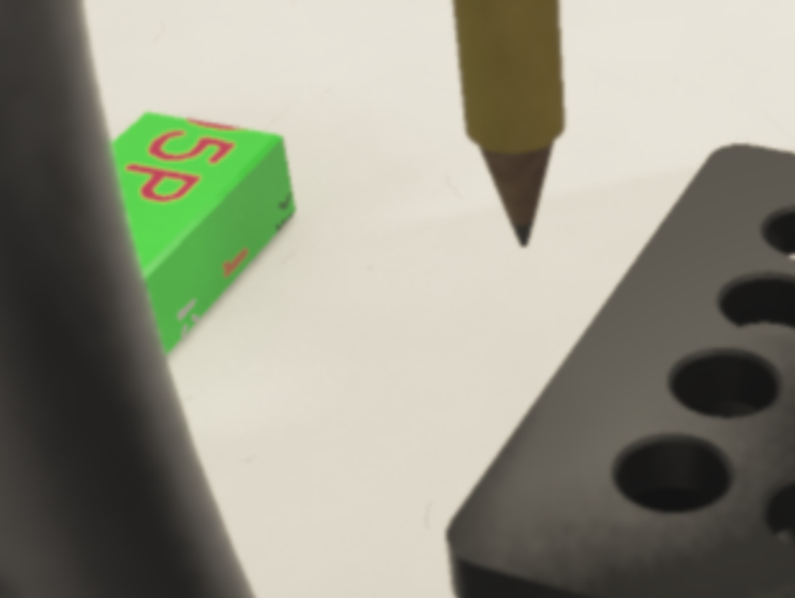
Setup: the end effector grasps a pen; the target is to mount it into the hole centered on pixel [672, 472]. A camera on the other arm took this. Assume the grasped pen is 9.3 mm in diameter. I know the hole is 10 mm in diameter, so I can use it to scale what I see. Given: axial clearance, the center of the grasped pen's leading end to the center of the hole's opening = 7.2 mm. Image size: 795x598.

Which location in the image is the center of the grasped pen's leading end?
[524, 245]
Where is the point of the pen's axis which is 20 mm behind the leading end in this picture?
[509, 47]
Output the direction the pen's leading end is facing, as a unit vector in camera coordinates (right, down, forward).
[0.03, 0.69, 0.72]
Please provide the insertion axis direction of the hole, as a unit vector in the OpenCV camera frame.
[0.01, 0.70, 0.71]
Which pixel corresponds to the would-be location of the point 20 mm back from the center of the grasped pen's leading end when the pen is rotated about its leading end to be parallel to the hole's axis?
[513, 46]
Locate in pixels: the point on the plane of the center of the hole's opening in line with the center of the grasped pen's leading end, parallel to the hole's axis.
[527, 307]
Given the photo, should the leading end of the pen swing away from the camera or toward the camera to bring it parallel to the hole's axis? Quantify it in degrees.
0°
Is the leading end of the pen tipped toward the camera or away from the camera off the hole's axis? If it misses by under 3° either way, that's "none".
none
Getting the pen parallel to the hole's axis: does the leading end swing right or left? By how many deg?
Left, 1°
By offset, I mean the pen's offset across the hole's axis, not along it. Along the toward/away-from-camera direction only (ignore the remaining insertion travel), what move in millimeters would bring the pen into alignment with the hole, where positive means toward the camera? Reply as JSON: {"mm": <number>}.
{"mm": 25.5}
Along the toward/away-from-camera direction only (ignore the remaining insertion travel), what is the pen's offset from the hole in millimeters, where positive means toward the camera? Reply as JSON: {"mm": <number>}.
{"mm": -25.5}
